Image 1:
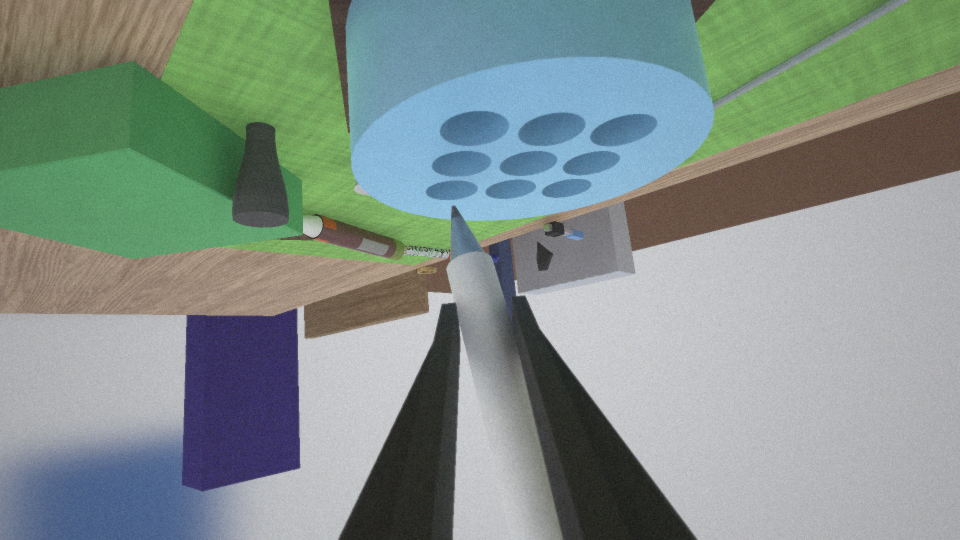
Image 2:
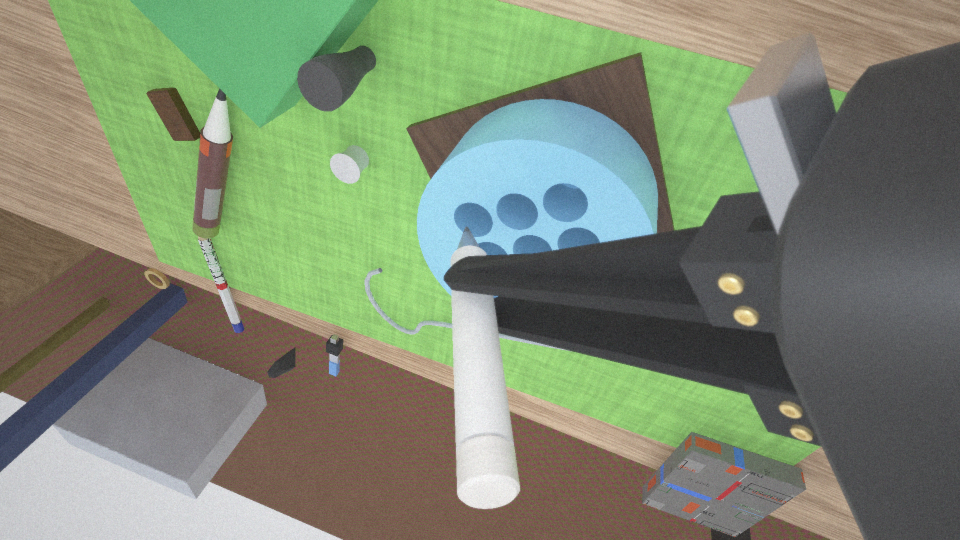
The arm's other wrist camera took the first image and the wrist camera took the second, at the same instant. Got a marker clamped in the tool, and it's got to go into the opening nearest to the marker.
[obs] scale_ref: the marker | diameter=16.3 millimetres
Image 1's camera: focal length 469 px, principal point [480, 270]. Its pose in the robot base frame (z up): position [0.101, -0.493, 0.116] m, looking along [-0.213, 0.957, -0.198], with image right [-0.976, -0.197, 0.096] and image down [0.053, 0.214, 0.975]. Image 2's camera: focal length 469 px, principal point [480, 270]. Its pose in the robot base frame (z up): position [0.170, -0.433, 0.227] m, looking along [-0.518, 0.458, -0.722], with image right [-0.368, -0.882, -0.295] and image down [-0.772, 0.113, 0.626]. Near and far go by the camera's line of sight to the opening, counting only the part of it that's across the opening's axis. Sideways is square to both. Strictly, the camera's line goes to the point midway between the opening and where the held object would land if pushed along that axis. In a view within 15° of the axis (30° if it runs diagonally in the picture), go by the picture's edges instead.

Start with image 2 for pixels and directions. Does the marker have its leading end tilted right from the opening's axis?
No
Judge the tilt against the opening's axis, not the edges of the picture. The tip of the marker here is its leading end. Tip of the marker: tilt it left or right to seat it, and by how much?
Right by 17.4°
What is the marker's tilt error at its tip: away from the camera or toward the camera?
The tip is off by 12.4° away from the camera.
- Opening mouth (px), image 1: [451, 190]
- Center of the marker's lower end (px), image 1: [453, 206]
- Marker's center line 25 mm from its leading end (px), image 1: [468, 261]
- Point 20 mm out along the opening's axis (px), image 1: [456, 242]
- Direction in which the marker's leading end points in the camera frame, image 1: [-0.24, -0.83, 0.51]
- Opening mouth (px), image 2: [473, 220]
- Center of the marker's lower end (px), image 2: [466, 228]
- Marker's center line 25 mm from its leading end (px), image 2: [469, 259]
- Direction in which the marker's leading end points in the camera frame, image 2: [-0.07, -0.60, 0.79]
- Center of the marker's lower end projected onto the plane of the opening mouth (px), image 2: [470, 221]
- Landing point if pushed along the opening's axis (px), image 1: [452, 192]
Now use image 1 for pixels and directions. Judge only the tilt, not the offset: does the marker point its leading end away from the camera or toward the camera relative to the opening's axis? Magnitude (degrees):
Away, 19.8°
